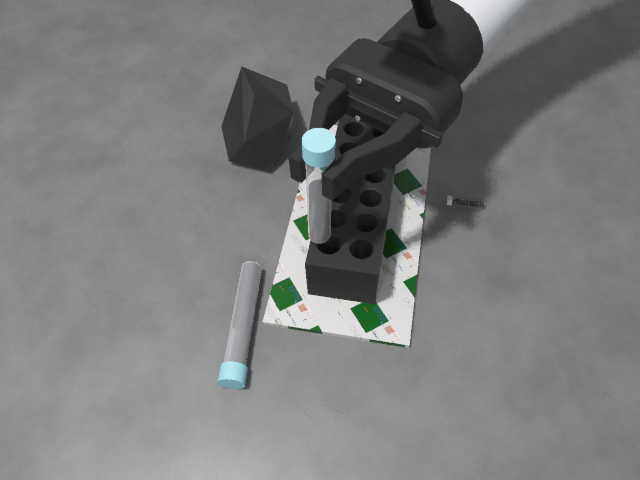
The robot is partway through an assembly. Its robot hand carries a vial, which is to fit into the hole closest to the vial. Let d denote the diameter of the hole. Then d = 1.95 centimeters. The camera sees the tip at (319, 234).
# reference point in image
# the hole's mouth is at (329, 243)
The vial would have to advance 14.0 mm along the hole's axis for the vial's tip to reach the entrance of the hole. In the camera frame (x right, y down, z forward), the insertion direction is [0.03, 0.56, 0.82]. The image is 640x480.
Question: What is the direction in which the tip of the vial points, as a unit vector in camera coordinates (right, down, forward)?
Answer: [0.01, 0.55, 0.83]
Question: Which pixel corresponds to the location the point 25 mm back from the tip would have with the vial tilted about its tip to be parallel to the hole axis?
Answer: (318, 216)
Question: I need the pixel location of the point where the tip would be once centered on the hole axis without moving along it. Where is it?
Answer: (329, 234)
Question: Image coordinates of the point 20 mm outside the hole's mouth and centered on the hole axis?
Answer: (328, 230)
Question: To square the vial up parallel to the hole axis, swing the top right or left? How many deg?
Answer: 1° left
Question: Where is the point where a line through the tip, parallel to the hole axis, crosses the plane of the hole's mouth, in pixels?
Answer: (320, 244)
